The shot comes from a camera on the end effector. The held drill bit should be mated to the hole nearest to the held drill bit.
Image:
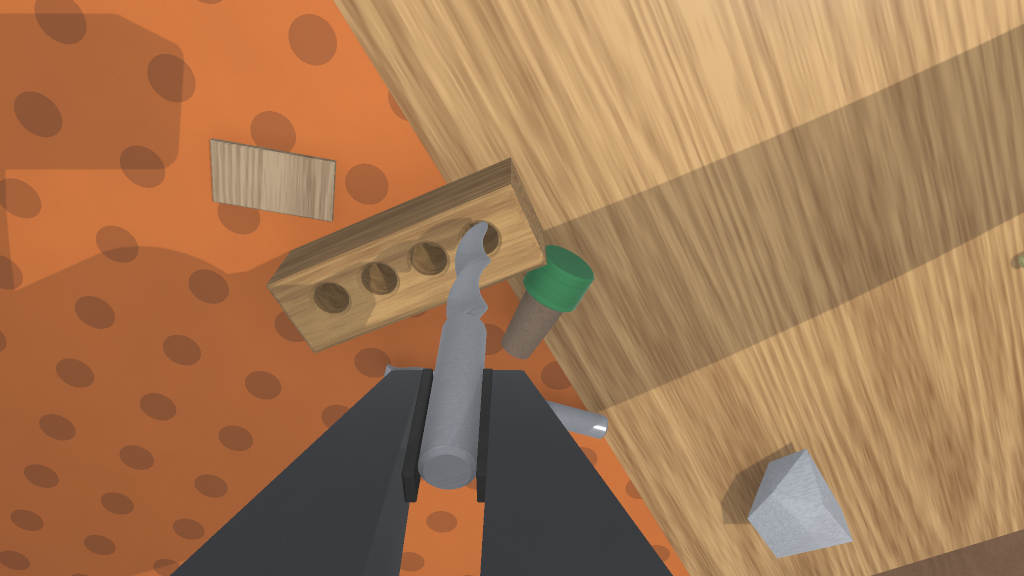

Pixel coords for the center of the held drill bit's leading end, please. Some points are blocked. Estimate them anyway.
(476, 234)

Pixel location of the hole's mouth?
(479, 240)

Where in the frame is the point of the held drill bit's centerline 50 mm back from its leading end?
(466, 314)

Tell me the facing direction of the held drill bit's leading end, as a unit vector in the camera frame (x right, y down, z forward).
[0.00, -0.49, 0.87]

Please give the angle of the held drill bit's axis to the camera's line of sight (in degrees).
24°

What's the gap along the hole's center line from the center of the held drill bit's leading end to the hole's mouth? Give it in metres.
0.0101 m

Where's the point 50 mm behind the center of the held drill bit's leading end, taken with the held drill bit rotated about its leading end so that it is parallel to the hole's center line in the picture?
(466, 314)

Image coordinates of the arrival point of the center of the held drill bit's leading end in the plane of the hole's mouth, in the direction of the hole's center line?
(477, 222)

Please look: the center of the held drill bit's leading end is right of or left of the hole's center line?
Left

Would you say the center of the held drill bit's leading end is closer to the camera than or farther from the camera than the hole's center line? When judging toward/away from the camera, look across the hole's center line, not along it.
Closer

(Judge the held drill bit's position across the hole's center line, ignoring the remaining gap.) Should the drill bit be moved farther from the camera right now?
Yes

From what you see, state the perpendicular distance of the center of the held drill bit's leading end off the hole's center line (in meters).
0.0069 m
